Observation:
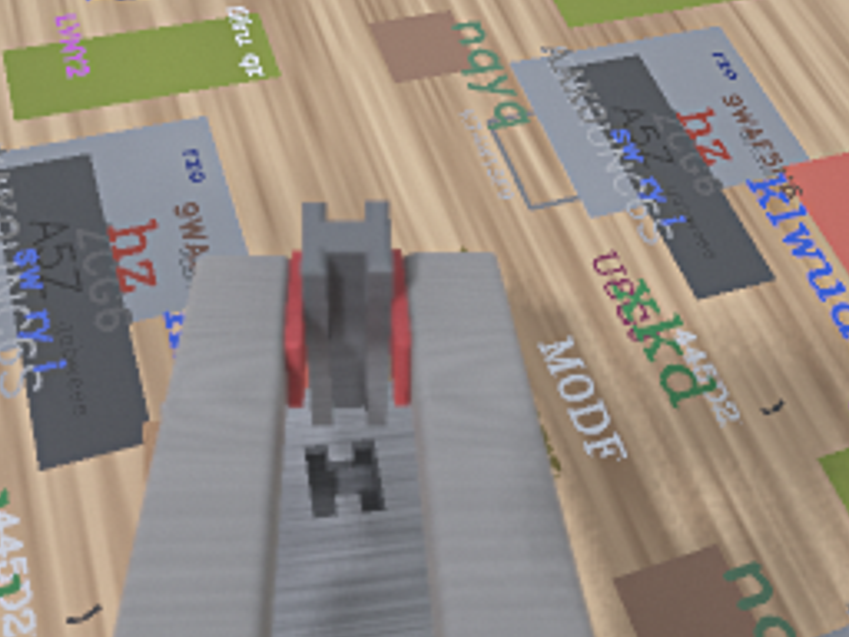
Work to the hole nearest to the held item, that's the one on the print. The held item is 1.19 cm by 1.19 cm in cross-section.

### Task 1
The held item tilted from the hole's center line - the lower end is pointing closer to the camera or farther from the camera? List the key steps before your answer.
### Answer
Lower end at [348, 394]
30 mm back along its center line: [347, 290]
If it were straight, that would be at [375, 309]
The difference has a component of 10.7 px farther from the camera
At about 6.28 px/mm, that's 10.7 / 6.28 = 1.7 mm
Its back end leans asin(1.7 / 30) = 3° that way, so its lower end points closer to the camera
So: closer
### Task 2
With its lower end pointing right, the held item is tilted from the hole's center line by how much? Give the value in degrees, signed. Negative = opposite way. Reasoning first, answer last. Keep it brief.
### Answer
Lower end at [348, 394]
30 mm back along its center line: [347, 290]
If it were straight, that would be at [375, 309]
The difference has a component of 32.9 px left
At about 7.13 px/mm, that's 32.9 / 7.13 = 4.6 mm
Its back end leans asin(4.6 / 30) = 9° that way, so its lower end points right
So: 9
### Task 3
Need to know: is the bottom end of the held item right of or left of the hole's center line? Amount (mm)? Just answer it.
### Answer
3.7 mm left
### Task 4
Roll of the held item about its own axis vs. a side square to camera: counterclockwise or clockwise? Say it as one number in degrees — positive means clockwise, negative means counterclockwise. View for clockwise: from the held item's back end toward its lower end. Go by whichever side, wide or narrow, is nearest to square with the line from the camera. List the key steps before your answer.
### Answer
Across its lower end, its midline runs from [317, 395] to [380, 394]
Square to the camera, that would run from [317, 395] to [380, 394]
So it's rolled about 0°
So: 0
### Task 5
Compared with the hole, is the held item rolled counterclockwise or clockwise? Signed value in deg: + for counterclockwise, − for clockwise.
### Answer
-8
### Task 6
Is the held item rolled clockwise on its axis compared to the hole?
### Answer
yes
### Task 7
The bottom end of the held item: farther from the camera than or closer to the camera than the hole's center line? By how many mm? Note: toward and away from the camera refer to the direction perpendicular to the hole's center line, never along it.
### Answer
5.8 mm farther
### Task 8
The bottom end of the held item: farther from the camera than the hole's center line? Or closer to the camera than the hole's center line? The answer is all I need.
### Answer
farther
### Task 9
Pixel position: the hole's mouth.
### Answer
[344, 477]
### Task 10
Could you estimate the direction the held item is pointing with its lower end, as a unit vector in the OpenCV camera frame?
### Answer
[0.01, 0.66, 0.75]
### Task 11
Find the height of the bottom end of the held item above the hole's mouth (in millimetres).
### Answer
21.0
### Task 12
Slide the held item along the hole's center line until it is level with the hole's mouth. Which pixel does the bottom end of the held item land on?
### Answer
[334, 441]
